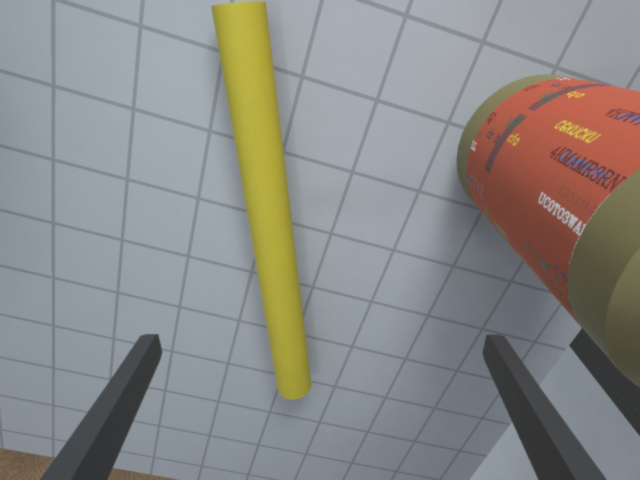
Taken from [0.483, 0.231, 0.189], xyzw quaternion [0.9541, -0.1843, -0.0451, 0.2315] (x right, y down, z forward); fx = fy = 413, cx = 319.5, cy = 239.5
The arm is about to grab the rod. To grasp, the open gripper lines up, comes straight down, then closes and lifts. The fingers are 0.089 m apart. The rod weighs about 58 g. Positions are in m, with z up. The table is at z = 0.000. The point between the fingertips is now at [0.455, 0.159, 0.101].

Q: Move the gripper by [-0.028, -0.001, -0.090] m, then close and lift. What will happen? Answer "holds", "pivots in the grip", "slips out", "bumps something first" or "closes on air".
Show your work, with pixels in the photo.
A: Open fingertips: [176, 234] and [361, 234]
Their height above the table: 0.011 m
Way in: clear.
The fingers overlap it by 0.010 m from their tips.
Width at the pads: 0.020 m
Once gripped, the pads press on it about 5° from head-on.
Weight: about 58 g
Center of mass: [272, 237], 0.002 m horizontally from the middle of where it's gripped
The pads can hold that.
Answer: holds
